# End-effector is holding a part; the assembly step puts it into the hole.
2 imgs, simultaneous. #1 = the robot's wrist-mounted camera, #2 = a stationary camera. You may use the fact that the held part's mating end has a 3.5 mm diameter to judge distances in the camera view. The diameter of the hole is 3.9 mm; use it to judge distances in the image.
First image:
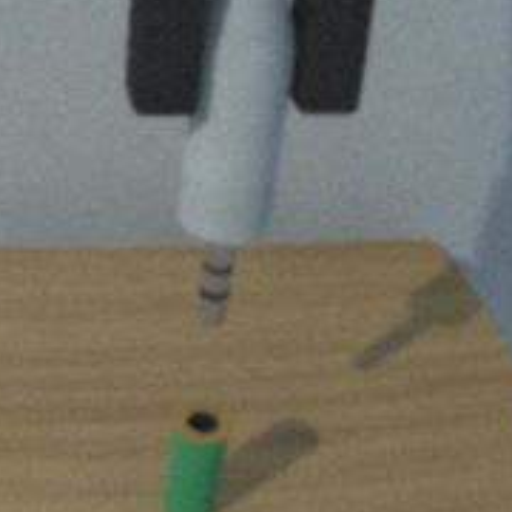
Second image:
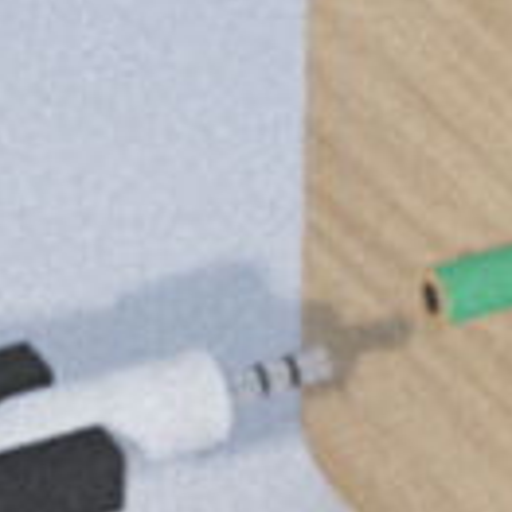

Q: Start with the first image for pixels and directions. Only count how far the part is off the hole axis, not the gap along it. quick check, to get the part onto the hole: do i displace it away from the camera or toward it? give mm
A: toward the camera, 4.2 mm
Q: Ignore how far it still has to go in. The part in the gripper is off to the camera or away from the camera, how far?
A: Away from the camera, 4.2 mm.
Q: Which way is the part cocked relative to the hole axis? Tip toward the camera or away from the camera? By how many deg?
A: 0 deg
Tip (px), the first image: (210, 321)
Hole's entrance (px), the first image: (203, 422)
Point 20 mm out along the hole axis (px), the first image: (224, 286)
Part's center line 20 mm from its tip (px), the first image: (230, 170)
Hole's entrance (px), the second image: (431, 298)
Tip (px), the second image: (328, 360)
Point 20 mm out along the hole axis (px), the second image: (260, 346)
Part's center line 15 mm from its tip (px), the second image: (198, 397)
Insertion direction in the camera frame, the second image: [0.90, -0.23, 0.38]
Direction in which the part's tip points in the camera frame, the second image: [0.90, -0.23, 0.38]
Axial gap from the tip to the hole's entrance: 12.0 mm
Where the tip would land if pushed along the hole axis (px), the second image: (429, 332)
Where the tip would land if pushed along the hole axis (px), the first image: (198, 398)
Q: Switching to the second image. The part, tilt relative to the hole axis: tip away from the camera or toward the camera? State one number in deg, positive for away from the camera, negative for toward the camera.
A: 0
